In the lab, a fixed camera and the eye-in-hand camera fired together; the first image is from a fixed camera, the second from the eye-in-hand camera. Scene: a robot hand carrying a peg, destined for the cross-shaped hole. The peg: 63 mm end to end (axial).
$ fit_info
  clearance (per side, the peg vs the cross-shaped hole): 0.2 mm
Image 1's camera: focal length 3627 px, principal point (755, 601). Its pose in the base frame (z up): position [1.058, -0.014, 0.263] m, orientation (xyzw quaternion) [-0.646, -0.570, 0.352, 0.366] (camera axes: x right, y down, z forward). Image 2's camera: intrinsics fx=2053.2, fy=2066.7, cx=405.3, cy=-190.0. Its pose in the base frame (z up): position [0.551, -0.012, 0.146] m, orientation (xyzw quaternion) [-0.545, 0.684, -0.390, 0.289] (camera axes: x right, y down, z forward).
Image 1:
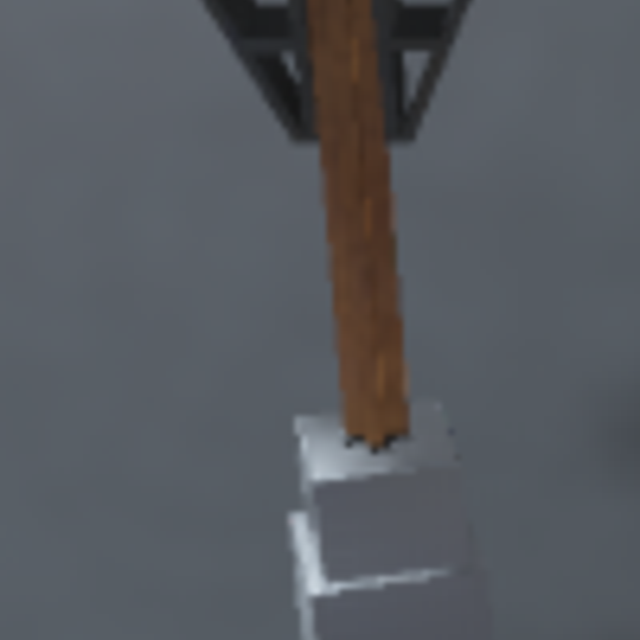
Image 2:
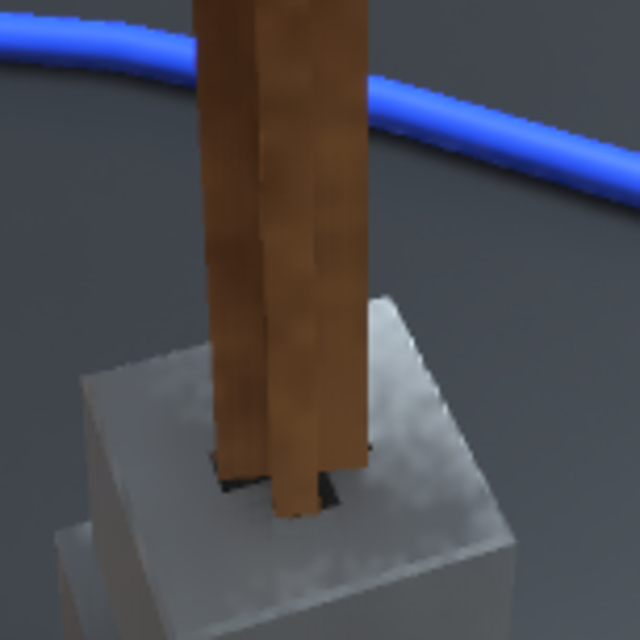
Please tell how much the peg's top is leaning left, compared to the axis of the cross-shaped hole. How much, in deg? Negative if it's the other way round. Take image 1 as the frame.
-0.8
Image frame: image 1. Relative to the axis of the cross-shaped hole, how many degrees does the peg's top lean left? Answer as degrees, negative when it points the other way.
-0.8
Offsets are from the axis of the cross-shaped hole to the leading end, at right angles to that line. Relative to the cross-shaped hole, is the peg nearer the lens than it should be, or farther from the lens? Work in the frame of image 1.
Farther
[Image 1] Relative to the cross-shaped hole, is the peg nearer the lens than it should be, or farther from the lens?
Farther
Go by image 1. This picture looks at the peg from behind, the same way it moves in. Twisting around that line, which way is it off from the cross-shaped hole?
Clockwise.
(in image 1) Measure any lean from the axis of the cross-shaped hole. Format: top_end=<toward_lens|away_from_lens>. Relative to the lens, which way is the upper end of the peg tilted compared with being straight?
top_end=toward_lens
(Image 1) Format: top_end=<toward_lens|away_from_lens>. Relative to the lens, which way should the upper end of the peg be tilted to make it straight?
top_end=away_from_lens
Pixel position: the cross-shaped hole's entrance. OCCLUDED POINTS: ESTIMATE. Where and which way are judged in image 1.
(376, 437)
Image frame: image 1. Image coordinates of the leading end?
(377, 432)
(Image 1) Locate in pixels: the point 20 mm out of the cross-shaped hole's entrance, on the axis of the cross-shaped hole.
(363, 297)
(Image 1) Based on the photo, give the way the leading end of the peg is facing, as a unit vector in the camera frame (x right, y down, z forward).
[0.02, 0.86, 0.51]
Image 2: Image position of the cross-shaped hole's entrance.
(290, 451)
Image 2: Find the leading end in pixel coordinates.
(291, 462)
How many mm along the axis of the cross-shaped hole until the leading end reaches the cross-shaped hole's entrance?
0.3 mm
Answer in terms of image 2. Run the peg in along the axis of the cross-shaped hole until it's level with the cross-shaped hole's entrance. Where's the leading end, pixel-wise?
(291, 466)
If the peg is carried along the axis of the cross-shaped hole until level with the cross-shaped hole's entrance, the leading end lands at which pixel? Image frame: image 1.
(377, 434)
